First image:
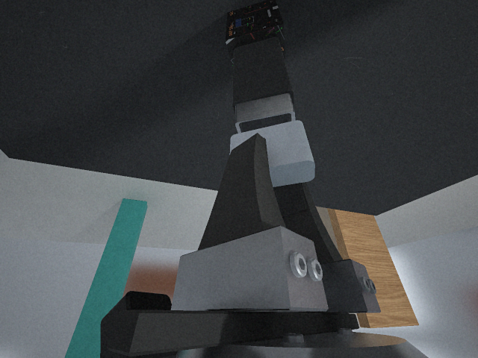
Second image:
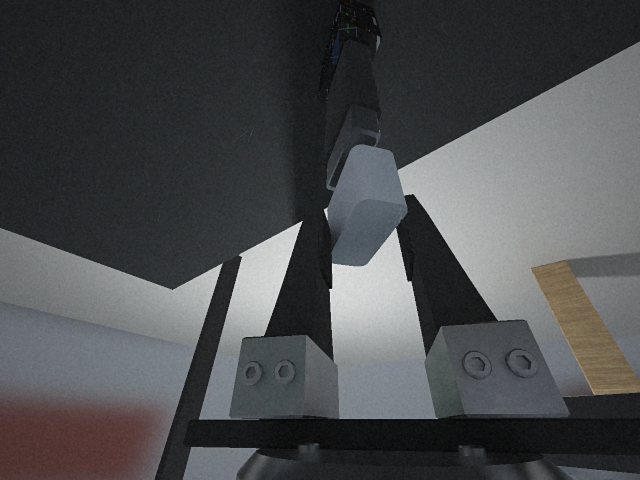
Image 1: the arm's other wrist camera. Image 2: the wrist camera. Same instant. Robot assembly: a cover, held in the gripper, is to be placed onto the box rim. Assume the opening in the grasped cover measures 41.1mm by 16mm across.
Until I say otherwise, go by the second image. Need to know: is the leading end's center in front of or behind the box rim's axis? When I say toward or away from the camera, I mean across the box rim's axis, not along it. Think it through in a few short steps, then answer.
The second image: leading end at [356, 186], box rim at [350, 164]
The first image: leading end at [266, 138], box rim at [265, 125]
Let g be the gap along the axis, d the offset away from the second image's camera, and s the offset to the right in the second image
s ≈ 2.2 mm
In the second image it looks 9.9 mm out along the axis: 0.62 g + 0.79 d - 0.01 s = 9.9
In the first image it looks 8.1 mm out along the axis: 0.68 g - 0.34 d - 0.65 s = 8.1
Solving: g = 14.6 mm, d = 1.1 mm
Answer: Behind

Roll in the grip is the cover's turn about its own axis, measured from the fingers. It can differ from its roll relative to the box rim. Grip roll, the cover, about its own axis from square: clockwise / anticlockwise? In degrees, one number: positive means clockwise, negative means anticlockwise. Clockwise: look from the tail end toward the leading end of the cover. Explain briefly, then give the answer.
Across its leading end, its midline runs from [337, 182] to [375, 189]
Square in the fingers, that would run from [336, 189] to [377, 182]
So it's rolled about 27° clockwise
Answer: 27

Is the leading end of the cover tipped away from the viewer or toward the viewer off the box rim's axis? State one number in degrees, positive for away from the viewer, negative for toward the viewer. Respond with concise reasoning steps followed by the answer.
If it were straight, the cover would be seen about 43° from end-on
It's seen about 44° from end-on
Its tail end leans 44 - 43 = 1° away from the viewer, so its leading end points toward the viewer
Answer: -1

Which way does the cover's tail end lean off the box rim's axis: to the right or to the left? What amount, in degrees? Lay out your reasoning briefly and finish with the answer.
Leading end at [356, 186]
20 mm back along its center line: [360, 219]
If it were straight, that would be at [358, 219]
The difference has a component of 1.9 px to the right
At about 2.43 px/mm, that's 1.9 / 2.43 = 0.8 mm
Its tail end leans asin(0.8 / 20) = 2° that way, so its leading end points to the left
Answer: Right, 2°

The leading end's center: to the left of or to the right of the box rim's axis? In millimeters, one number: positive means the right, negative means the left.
2.2

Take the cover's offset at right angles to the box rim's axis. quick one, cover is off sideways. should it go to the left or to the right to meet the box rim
to the left

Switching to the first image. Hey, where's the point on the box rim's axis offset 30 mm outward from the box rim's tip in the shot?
[269, 160]

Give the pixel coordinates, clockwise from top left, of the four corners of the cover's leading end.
[228, 135], [302, 118], [303, 141], [237, 155]

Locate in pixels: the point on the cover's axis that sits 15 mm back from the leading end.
[269, 156]

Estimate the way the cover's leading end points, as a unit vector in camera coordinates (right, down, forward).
[0.00, -0.80, 0.59]

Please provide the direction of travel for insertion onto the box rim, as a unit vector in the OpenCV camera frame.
[-0.01, -0.83, 0.56]

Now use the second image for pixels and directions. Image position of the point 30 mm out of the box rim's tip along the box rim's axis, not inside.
[352, 209]

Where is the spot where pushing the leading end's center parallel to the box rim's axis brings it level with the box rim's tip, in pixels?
[355, 165]

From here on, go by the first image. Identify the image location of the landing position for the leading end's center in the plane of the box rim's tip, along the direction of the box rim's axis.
[264, 122]
